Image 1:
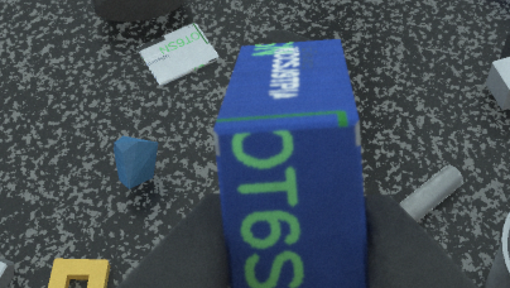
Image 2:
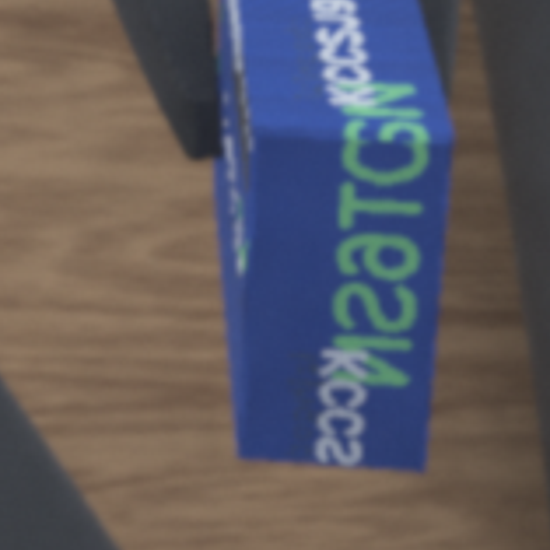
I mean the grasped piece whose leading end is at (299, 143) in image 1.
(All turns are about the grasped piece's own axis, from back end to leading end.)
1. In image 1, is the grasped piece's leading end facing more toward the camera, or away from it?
away
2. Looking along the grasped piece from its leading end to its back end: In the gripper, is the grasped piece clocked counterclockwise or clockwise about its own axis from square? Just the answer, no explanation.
clockwise
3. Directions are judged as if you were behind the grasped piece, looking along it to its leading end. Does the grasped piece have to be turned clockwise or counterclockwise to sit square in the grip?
clockwise
